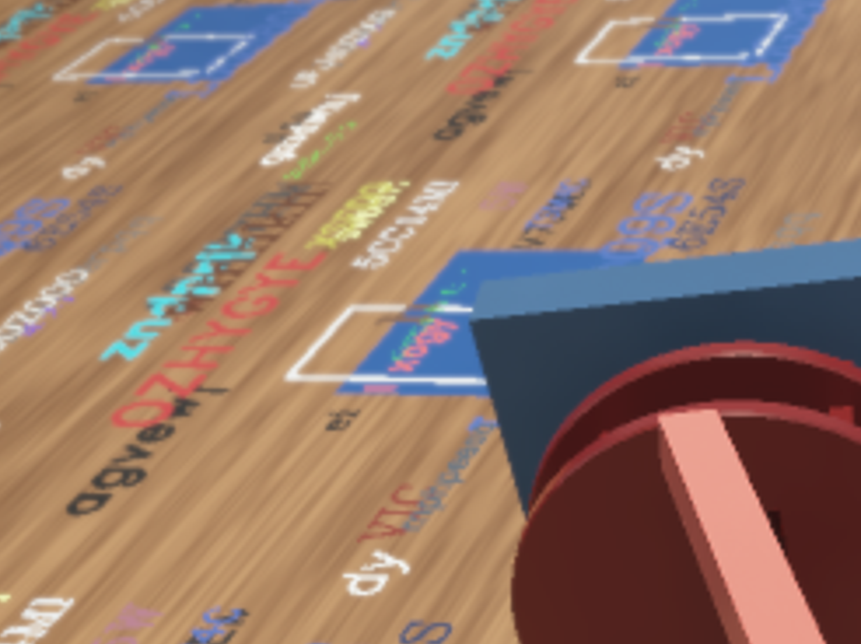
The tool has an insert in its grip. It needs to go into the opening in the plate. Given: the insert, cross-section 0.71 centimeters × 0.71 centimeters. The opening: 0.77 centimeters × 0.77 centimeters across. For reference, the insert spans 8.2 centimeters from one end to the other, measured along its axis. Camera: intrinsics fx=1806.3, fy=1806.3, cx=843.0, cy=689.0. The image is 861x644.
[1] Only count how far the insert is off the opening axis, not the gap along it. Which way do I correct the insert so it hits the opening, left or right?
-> right
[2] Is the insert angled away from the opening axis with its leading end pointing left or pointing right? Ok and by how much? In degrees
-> Left, 15°
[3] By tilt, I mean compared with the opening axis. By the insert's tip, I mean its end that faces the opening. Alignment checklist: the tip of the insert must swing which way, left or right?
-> right
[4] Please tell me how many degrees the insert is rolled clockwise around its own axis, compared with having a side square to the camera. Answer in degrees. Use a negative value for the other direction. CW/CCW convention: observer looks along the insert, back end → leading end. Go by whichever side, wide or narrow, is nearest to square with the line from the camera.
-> 18
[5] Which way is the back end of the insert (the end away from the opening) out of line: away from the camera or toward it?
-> Toward it
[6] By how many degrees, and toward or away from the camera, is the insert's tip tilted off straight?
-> 5 degrees, away from the camera.
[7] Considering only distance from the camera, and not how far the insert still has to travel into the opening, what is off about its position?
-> It is too close to the camera
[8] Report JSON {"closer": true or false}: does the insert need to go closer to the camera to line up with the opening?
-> {"closer": false}
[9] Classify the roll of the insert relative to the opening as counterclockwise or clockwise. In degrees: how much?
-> Clockwise, 8°
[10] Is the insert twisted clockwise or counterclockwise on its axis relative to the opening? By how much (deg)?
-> Clockwise, 8°
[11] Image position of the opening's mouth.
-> (753, 539)
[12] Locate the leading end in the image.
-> (688, 438)
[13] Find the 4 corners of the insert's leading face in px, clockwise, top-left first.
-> (657, 415), (715, 408), (717, 460), (661, 467)
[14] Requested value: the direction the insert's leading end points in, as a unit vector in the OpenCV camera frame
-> [-0.26, -0.57, 0.78]
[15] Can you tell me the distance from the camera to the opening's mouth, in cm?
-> 23.6 cm
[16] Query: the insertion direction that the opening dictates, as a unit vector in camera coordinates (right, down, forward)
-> [0.00, -0.63, 0.77]
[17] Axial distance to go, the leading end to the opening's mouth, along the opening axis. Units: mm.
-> 5.1 mm
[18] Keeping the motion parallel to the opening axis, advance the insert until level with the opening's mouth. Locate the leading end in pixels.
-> (691, 416)
